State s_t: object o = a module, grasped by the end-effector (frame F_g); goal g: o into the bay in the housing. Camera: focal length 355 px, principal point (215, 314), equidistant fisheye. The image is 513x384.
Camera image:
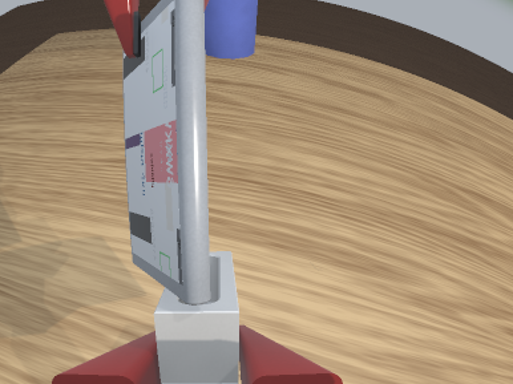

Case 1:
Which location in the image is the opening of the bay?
(202, 273)
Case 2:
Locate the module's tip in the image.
(164, 279)
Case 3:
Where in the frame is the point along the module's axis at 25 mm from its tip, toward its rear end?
(160, 200)
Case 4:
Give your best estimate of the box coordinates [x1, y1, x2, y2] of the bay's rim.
[176, 254, 218, 304]
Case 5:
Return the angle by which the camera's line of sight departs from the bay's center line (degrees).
73
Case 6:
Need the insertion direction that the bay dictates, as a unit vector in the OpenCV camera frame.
[0.02, 0.91, 0.40]
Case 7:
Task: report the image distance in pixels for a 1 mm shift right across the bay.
2.8
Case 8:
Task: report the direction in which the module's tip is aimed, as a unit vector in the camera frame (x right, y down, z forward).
[0.02, 0.92, 0.40]
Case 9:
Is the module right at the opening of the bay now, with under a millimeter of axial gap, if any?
No
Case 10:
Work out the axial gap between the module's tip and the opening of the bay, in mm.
3
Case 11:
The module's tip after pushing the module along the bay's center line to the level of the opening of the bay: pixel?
(165, 288)
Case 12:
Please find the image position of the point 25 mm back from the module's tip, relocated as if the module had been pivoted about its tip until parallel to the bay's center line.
(160, 200)
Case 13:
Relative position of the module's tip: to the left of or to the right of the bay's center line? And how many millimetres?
13 mm left
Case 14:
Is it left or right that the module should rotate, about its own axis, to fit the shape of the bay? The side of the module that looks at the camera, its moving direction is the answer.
Left
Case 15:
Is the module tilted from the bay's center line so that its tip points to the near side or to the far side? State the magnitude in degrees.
0 deg
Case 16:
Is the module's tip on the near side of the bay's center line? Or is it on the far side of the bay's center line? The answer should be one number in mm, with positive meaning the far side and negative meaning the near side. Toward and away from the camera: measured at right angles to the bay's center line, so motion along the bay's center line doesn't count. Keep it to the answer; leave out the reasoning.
-13
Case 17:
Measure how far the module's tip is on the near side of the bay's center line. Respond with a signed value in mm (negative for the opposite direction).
13
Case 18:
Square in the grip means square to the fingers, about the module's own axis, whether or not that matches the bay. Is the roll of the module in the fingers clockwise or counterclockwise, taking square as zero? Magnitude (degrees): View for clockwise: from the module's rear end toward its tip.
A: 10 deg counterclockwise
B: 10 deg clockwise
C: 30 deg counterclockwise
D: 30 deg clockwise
C
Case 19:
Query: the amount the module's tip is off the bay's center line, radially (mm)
18
